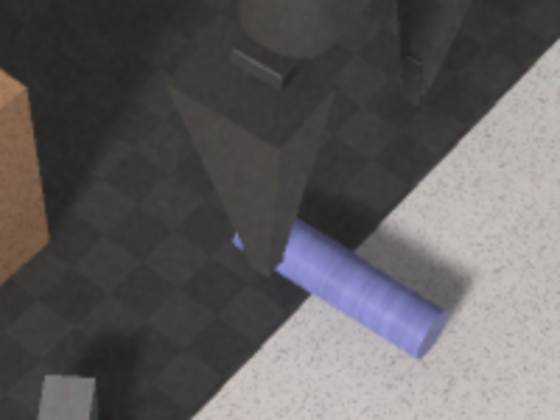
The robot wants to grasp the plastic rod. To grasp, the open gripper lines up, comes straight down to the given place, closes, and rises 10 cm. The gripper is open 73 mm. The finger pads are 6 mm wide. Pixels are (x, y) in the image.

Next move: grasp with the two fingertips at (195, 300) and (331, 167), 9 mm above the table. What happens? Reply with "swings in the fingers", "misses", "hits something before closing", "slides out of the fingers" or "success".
success
